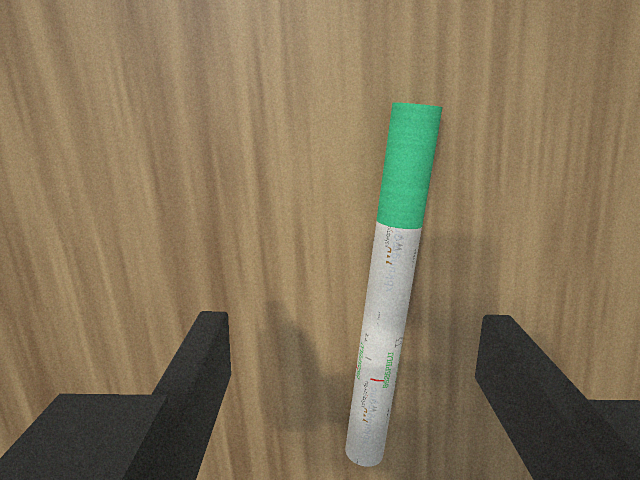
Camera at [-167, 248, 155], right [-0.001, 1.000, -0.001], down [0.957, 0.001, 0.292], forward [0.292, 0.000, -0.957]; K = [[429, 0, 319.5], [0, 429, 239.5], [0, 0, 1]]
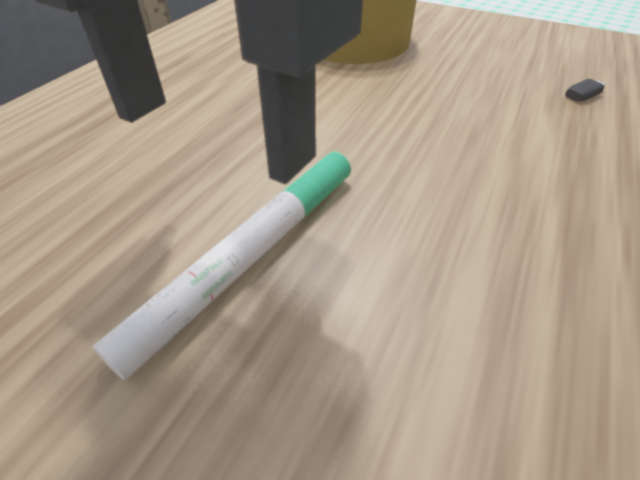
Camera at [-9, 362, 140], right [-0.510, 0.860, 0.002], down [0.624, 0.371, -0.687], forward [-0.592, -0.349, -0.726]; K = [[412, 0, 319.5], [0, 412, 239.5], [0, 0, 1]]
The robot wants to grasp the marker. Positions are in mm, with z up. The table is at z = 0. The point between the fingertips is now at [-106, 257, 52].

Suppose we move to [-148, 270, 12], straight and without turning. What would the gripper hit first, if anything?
Nothing

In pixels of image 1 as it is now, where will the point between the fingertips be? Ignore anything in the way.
[388, 169]
